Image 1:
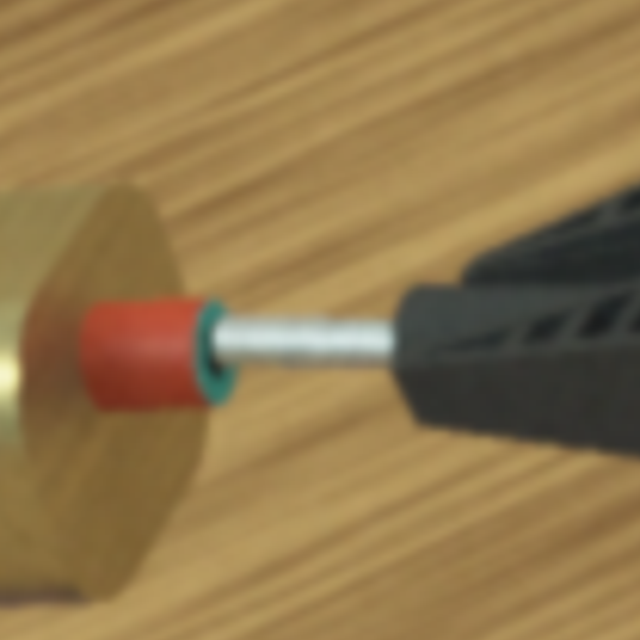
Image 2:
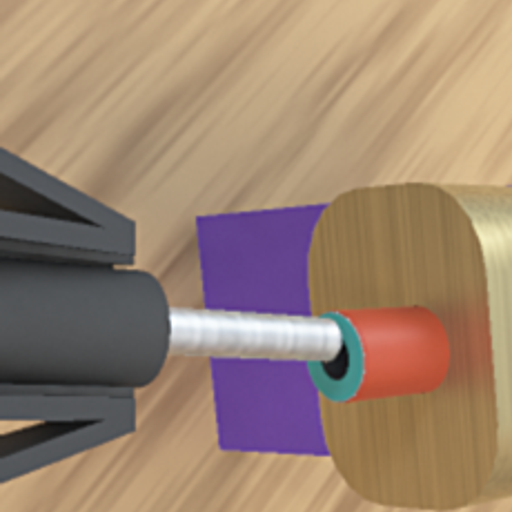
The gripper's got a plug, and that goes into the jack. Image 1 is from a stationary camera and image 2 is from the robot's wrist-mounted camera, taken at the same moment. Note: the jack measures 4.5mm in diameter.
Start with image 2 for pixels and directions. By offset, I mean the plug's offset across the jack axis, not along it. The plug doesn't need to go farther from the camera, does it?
Yes, it does.
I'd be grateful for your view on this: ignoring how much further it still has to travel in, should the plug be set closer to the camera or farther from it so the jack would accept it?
farther
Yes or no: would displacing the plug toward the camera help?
No
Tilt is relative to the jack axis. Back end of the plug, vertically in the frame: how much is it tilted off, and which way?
7°, up
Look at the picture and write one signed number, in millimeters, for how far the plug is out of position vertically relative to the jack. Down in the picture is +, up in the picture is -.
-2 mm
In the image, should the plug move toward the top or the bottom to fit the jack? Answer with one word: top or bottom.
bottom
